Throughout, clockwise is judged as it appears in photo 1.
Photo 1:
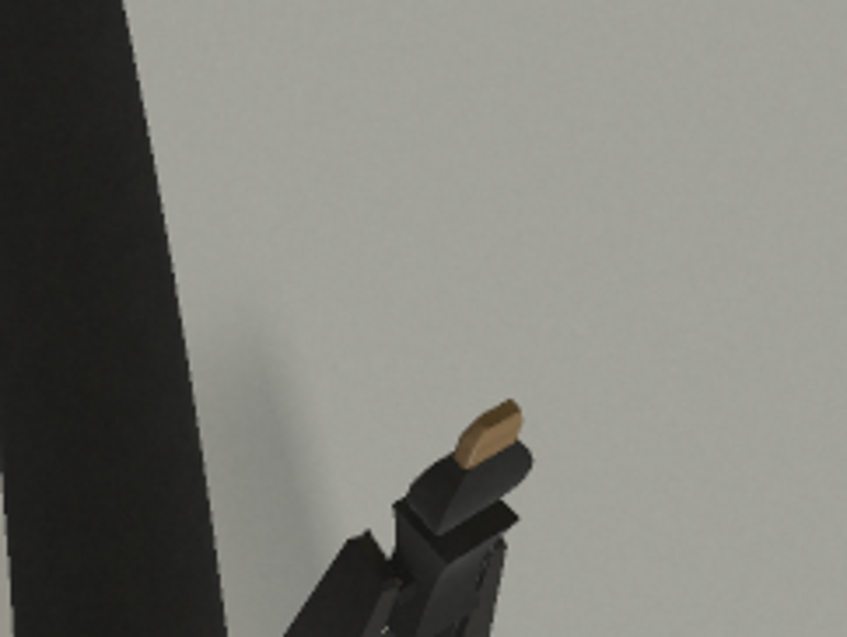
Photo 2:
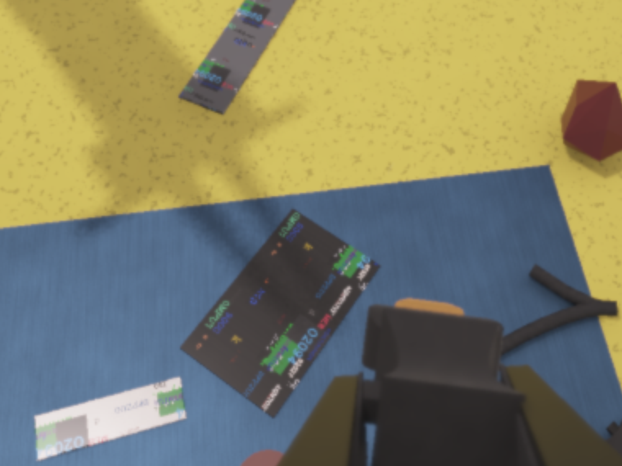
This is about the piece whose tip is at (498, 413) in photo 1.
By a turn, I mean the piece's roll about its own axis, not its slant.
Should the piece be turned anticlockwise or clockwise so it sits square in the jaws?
Clockwise
